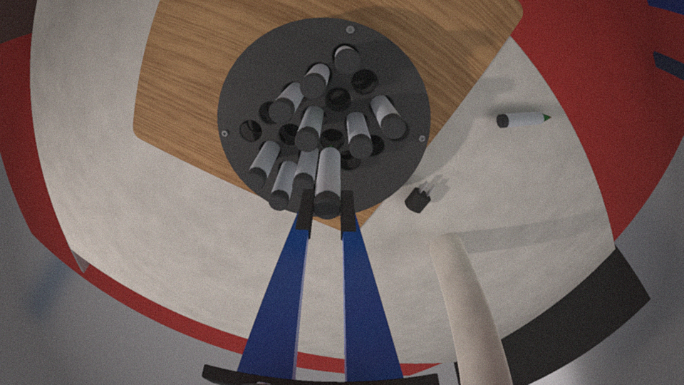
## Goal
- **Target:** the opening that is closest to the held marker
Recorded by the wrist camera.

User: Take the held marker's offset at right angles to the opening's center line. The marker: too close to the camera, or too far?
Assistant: Too far

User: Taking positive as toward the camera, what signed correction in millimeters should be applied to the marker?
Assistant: +4.3 mm

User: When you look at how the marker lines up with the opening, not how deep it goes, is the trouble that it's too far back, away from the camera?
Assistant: Yes
